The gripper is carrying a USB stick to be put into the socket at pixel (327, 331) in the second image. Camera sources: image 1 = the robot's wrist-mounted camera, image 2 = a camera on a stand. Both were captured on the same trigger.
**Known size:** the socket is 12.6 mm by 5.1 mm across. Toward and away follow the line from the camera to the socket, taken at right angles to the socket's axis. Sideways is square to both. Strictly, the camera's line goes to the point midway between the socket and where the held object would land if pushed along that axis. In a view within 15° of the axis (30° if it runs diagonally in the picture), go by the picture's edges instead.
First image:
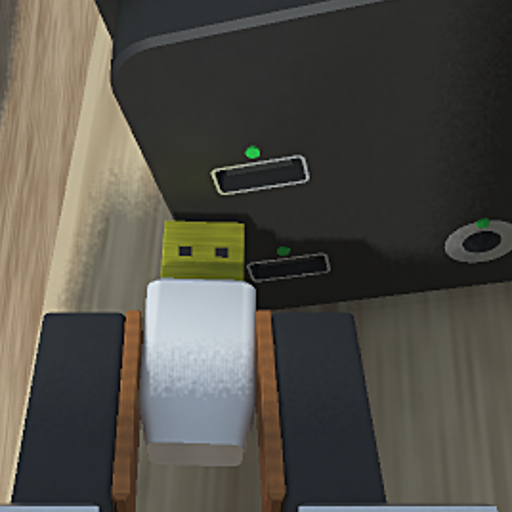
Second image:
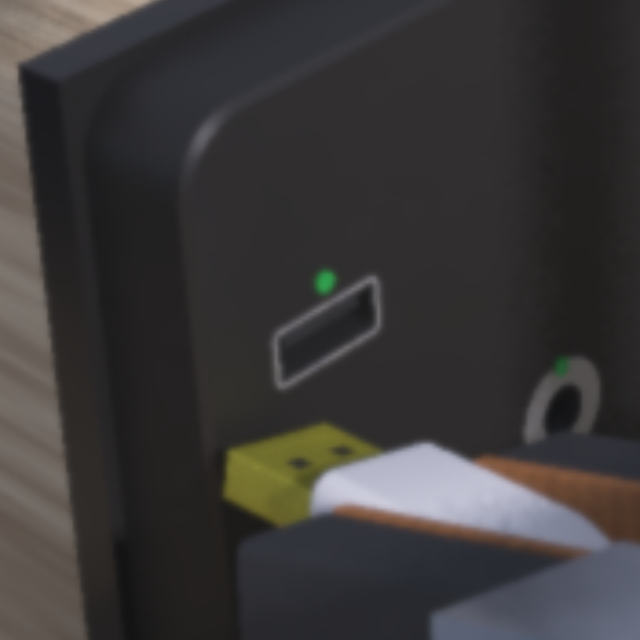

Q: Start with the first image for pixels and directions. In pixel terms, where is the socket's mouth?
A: (260, 175)
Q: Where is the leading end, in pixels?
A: (204, 229)
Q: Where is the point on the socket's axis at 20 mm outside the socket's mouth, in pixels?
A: (264, 294)
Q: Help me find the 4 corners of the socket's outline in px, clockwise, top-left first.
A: (213, 171), (301, 156), (306, 179), (221, 193)
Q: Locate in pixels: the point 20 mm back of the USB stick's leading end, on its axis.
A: (199, 344)
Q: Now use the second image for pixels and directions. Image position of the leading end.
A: (274, 459)
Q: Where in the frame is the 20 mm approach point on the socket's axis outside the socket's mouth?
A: (490, 405)
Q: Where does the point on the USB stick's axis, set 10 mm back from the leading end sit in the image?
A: (352, 498)
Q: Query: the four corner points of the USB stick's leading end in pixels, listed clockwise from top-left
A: (227, 449), (325, 422), (320, 468), (222, 497)
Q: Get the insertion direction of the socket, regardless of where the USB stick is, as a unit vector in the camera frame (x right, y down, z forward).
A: [-0.74, -0.20, 0.65]
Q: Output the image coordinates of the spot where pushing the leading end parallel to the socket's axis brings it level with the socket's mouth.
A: (254, 449)
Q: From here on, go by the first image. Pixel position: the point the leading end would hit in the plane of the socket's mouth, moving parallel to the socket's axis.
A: (204, 215)
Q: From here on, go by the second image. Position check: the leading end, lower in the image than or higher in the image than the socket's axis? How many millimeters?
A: 12.2 mm lower
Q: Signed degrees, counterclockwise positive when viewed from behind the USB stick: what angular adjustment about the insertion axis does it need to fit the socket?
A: +14.8
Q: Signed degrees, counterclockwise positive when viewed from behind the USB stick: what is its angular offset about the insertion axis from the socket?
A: -14.8
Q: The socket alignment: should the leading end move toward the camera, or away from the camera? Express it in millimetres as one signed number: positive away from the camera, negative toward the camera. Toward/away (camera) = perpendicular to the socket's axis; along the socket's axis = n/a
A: 2.4
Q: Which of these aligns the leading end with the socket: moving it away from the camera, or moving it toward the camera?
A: away
